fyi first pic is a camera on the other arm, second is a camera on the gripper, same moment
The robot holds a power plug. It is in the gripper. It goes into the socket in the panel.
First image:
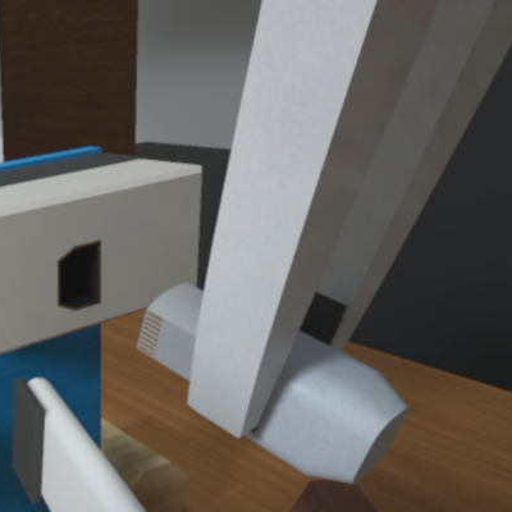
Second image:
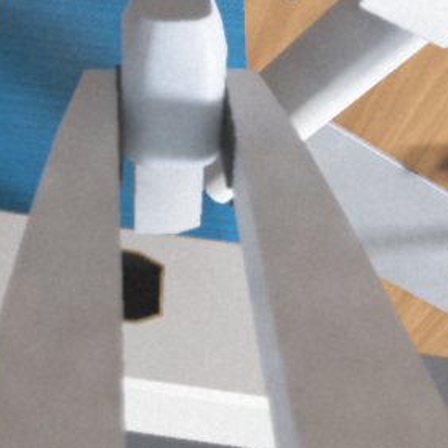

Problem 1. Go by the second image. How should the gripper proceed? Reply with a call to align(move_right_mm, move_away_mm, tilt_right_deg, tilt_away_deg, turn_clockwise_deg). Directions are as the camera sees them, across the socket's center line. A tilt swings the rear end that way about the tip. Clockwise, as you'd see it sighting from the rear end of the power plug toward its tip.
align(-2.0, -2.5, 11, -14, 3)

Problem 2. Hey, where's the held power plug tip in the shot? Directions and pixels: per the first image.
(158, 318)

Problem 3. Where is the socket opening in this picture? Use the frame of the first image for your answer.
(79, 277)

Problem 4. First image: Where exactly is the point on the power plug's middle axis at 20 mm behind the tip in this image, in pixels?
(251, 372)

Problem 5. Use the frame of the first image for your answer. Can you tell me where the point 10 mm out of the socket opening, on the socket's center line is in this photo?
(111, 288)

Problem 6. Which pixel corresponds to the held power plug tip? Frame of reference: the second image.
(165, 207)

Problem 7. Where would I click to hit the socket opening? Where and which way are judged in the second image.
(130, 285)

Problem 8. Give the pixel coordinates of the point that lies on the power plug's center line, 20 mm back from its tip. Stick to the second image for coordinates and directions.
(169, 115)

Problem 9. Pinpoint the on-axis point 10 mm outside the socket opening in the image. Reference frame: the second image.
(137, 260)

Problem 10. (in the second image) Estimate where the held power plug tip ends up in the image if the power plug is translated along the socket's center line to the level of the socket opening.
(143, 278)

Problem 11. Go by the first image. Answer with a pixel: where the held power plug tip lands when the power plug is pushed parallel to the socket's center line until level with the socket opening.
(71, 288)

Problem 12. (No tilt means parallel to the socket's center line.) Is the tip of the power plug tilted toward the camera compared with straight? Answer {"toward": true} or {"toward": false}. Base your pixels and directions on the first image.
{"toward": true}

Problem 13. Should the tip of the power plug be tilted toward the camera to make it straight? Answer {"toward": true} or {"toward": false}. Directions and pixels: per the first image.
{"toward": false}

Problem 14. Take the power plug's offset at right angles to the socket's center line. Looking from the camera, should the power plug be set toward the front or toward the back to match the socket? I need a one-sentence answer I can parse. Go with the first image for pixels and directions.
It should be set toward the back.

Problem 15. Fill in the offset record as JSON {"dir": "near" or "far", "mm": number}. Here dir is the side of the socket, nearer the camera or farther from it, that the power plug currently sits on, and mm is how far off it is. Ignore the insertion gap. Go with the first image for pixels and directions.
{"dir": "near", "mm": 1}
